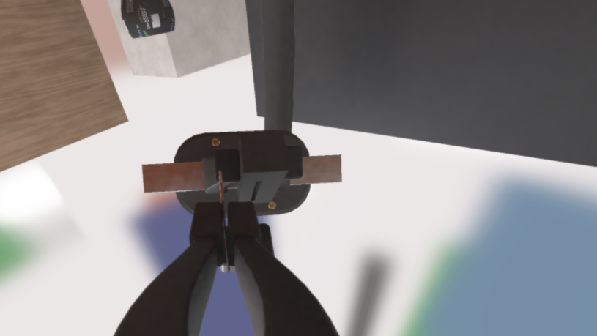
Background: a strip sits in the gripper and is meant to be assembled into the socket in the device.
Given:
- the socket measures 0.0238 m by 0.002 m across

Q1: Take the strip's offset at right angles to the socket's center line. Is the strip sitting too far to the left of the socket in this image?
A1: Yes
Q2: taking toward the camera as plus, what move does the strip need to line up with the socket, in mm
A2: -13 mm
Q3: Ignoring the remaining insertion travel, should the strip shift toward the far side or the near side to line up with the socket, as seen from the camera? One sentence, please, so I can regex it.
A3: It should shift toward the far side.
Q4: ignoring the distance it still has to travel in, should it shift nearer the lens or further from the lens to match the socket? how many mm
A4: further from the lens, 13 mm
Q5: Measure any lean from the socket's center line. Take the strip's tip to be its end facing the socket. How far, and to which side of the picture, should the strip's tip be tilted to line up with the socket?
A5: 2° to the right
